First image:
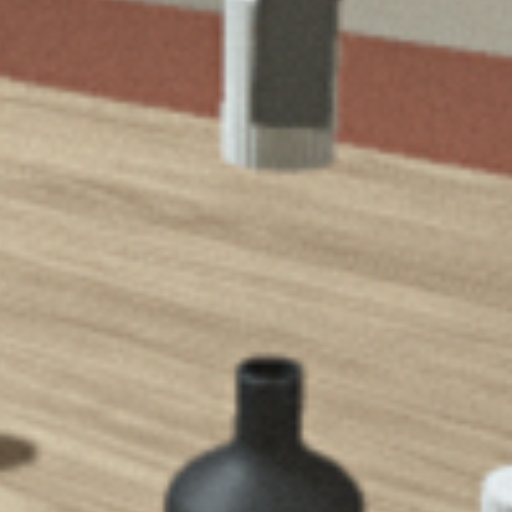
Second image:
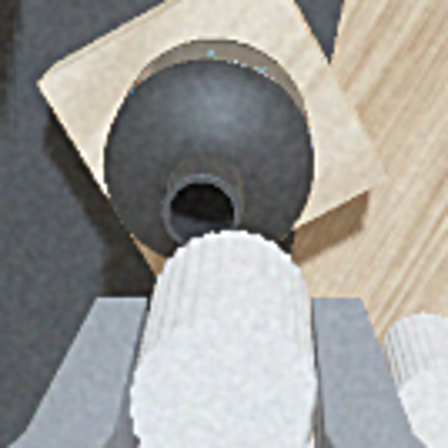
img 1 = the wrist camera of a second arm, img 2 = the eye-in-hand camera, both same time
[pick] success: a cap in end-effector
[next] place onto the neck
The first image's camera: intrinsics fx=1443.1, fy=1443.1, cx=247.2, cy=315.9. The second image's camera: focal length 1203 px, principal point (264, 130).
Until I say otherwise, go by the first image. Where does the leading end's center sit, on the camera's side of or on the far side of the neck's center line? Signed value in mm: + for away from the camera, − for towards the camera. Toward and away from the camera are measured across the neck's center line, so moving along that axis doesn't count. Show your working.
The first image: leading end at (279, 157), neck at (270, 368)
The second image: leading end at (230, 304), neck at (201, 213)
Let g be the gap along the axis, d the offset away from the first image's camera, and s the offset to the right in the first image
s ≈ 0.0 mm
In the first image it looks 32.2 mm out along the axis: 0.91 g + 0.41 d = 32.2
In the second image it looks 4.8 mm across the axis (right is positive): 0.98 d + 0.18 s = 4.8
Solving: g = 33.2 mm, d = 4.9 mm
Answer: 4.9

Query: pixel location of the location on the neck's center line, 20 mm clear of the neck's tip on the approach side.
(275, 249)

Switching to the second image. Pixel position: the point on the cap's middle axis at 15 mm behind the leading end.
(227, 360)

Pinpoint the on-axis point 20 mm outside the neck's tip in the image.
(193, 264)

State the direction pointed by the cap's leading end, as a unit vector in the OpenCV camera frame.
[-0.01, -0.22, 0.98]

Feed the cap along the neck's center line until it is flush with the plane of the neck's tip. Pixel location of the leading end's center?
(236, 213)

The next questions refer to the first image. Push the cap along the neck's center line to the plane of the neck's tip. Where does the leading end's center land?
(271, 356)

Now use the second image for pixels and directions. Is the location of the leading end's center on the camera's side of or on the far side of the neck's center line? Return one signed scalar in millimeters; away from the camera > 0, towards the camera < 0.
-0.6
